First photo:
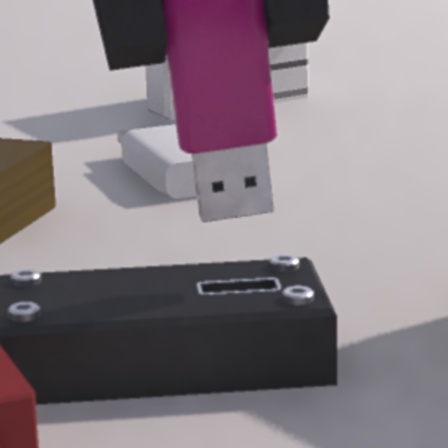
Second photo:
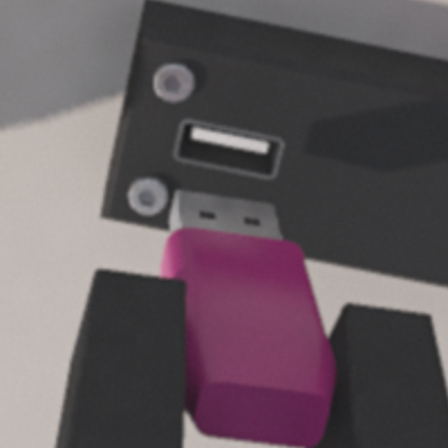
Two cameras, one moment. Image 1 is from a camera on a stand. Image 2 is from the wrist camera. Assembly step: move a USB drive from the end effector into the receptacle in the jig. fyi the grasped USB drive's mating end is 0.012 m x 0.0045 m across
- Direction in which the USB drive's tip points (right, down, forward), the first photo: [0.12, 0.91, 0.39]
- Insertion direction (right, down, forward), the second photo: [0.04, -0.35, 0.94]
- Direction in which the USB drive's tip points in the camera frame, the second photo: [-0.05, -0.37, 0.93]
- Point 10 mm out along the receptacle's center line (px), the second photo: [229, 183]
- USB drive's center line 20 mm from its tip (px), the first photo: [222, 94]
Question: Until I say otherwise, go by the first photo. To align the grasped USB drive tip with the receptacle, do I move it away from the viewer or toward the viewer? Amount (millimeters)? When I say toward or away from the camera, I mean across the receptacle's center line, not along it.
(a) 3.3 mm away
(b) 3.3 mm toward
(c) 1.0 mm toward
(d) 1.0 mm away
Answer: b
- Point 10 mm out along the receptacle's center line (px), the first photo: [237, 228]
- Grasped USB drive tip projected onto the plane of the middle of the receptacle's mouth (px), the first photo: [238, 279]
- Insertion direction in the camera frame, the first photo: [0.03, 0.92, 0.39]
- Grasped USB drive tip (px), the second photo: [221, 212]
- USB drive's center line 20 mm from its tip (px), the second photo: [238, 299]
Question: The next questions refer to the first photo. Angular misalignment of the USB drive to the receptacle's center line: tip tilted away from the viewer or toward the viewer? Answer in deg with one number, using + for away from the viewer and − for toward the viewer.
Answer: 1
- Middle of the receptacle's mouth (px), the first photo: [238, 286]
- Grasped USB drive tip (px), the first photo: [236, 213]
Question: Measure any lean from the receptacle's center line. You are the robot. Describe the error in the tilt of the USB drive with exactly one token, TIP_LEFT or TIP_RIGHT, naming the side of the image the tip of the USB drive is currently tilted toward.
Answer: TIP_RIGHT
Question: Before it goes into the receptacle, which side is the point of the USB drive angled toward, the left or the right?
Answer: It's angled toward the right.
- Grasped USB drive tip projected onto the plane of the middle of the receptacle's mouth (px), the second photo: [221, 172]
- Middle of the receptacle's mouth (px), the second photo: [228, 149]
